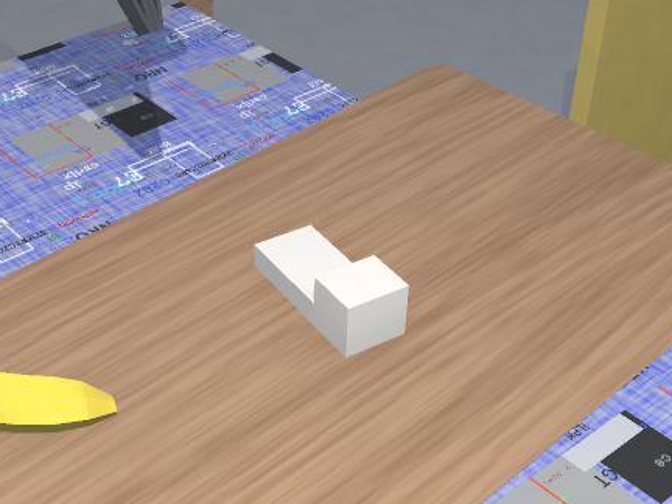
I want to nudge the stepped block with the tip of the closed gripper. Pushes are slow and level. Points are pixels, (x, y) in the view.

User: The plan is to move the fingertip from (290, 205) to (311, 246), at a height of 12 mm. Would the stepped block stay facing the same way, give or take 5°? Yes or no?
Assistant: Yes
